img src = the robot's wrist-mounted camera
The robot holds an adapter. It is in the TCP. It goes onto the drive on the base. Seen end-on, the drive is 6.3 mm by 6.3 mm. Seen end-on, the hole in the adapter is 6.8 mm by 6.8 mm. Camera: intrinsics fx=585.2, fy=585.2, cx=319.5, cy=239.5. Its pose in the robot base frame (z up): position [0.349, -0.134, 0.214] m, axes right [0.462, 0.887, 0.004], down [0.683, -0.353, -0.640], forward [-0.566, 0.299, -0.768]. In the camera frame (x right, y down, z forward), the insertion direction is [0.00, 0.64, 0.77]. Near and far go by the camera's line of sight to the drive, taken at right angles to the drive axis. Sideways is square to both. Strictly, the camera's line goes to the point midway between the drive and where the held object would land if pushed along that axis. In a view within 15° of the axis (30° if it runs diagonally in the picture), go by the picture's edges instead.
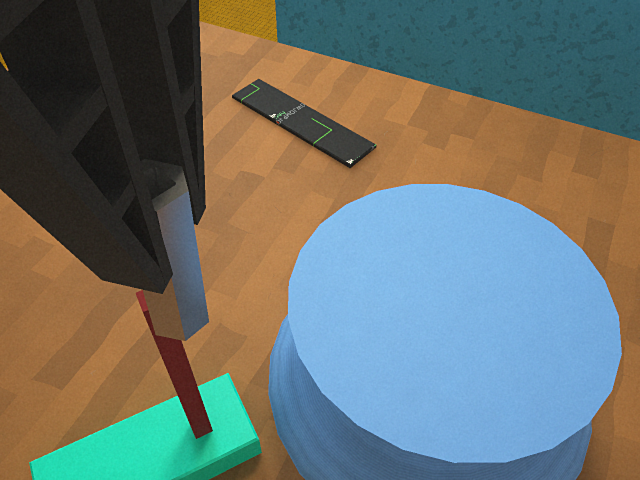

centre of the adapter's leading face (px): (180, 316)
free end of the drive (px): (151, 297)
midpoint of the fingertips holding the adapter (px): (156, 242)
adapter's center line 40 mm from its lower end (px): (153, 195)
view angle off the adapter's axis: 35°
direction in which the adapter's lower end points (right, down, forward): [-0.05, 0.66, 0.75]
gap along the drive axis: 1 mm
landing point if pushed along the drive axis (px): (181, 319)
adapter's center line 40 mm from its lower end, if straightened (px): (141, 199)

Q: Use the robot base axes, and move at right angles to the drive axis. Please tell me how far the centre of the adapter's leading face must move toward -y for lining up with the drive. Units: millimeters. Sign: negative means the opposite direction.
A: 4

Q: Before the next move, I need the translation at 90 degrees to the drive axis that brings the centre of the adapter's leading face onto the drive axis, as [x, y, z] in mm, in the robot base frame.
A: [-9.4, -4.3, 0.0]

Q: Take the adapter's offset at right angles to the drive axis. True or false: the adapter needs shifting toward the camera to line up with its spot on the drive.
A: False

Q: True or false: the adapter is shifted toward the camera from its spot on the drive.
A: True

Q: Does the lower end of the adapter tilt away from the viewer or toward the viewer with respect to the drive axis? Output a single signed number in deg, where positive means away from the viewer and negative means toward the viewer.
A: 0

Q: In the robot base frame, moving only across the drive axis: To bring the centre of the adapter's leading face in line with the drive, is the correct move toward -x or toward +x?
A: -x

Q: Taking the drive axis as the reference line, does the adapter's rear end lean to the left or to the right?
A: right

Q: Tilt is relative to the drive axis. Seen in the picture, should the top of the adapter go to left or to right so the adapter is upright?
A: left

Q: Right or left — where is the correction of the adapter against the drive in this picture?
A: Left

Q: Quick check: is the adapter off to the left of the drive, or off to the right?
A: It's off to the right.

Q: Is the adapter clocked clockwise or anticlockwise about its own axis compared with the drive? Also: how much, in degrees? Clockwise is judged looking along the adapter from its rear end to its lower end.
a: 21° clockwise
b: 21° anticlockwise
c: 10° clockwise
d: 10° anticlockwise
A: b

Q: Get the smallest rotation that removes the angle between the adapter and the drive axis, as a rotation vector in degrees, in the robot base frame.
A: [3, 0, 0]

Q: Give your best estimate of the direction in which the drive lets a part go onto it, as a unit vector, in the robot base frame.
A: [0.00, 0.00, -1.00]
